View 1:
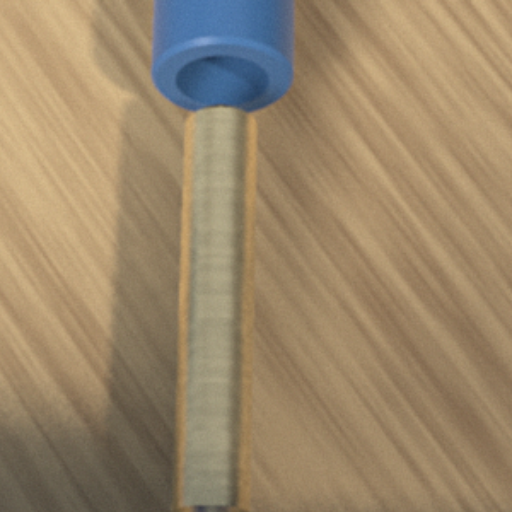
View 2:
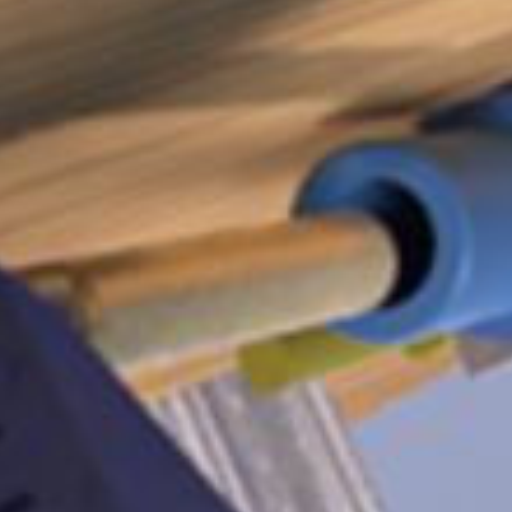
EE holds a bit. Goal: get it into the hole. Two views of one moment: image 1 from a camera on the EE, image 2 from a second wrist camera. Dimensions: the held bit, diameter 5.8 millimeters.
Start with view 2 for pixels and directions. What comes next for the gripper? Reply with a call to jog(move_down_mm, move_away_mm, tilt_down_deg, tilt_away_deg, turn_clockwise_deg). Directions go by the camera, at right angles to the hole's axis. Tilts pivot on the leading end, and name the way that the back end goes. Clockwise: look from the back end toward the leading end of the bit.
jog(-0.7, 0.2, 0, 0, 0)
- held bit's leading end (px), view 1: [221, 119]
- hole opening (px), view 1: [222, 81]
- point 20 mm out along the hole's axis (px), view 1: [217, 311]
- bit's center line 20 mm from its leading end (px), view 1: [215, 354]
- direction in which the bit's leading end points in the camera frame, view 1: [0.03, -0.97, 0.26]
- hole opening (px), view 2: [374, 243]
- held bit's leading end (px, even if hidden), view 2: [351, 260]
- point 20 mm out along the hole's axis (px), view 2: [210, 275]
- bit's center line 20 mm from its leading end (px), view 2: [182, 297]
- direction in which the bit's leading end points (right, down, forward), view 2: [0.49, -0.14, 0.86]
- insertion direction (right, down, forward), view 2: [0.50, -0.14, 0.86]
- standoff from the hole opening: 3.8 mm
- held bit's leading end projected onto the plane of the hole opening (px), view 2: [380, 254]
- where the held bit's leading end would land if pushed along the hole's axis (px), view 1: [222, 76]
